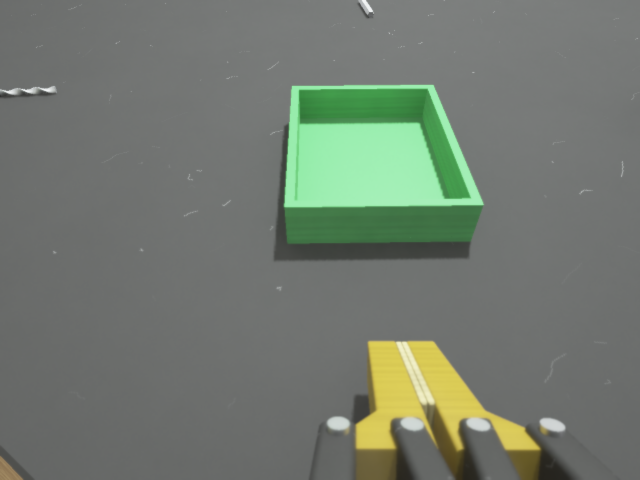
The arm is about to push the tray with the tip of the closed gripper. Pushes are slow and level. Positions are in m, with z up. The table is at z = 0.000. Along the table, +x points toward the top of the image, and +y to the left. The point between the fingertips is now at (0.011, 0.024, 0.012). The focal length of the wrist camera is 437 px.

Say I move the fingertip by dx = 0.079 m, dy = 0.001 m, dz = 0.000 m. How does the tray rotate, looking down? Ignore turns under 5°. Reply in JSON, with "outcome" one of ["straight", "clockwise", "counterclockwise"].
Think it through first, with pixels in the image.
The push goes from (400, 361) to (376, 200).
In the image, it goes mostly up.
The center of mass is at (369, 159). Projected to the push's height, it's at (370, 151).
The push's line passes through the center of mass.
Pushing up, through the center of mass, slides it with almost no turn.
Answer: {"outcome": "straight"}

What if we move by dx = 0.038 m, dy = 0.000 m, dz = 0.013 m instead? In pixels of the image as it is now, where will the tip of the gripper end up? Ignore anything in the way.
(390, 248)

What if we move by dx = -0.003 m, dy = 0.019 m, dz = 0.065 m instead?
(350, 220)
